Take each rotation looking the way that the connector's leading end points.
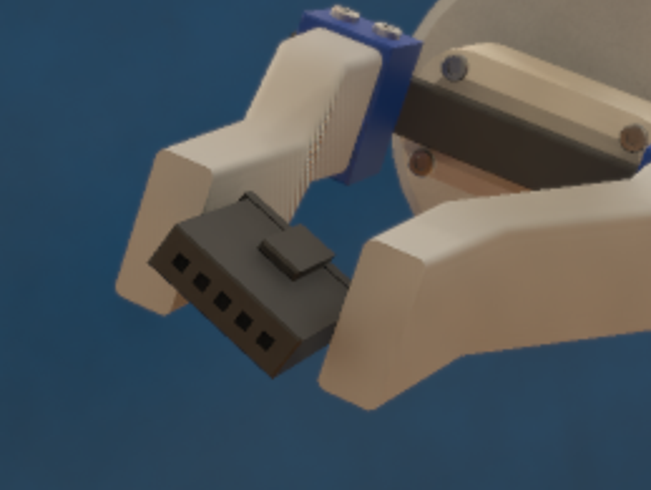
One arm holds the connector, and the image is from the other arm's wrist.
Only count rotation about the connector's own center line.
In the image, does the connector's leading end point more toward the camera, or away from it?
Toward
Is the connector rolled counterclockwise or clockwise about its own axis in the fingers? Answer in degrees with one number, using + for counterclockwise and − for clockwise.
18.9
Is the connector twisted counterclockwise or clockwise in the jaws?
Counterclockwise
